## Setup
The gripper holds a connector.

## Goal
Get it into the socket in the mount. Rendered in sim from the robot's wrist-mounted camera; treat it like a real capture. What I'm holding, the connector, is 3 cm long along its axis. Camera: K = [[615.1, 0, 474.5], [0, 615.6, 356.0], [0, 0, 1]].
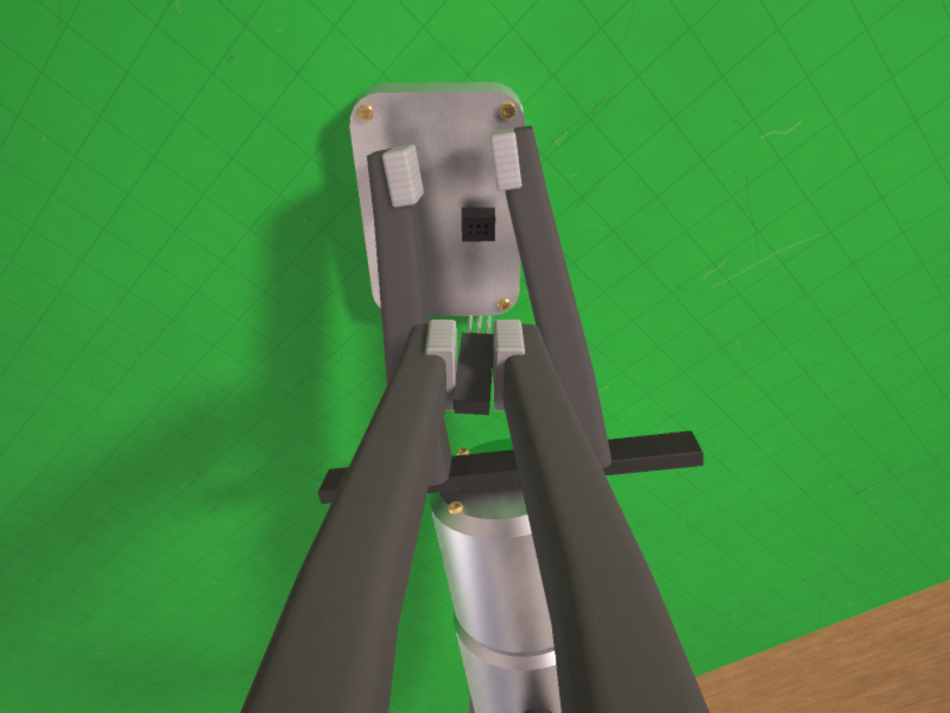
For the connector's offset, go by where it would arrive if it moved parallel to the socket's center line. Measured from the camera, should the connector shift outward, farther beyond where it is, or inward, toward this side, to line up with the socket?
Inward
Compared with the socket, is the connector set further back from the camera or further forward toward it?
Further back
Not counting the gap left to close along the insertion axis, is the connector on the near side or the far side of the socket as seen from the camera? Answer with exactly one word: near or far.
far
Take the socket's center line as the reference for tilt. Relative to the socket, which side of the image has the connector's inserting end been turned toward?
Right
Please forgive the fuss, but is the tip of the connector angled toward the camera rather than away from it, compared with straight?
Yes
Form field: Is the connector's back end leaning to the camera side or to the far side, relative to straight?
The back end leans 10° to the far side.
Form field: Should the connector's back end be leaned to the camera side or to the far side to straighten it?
The back end should be leaned 10° to the camera side.
